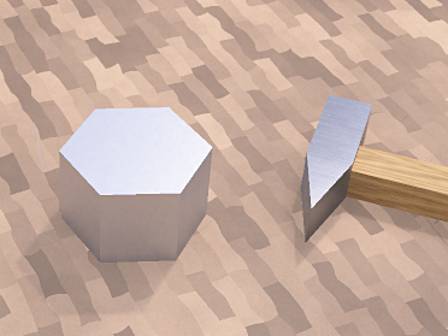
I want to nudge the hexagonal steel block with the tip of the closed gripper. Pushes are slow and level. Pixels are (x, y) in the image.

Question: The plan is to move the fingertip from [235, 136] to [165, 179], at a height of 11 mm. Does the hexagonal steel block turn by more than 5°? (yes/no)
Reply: no
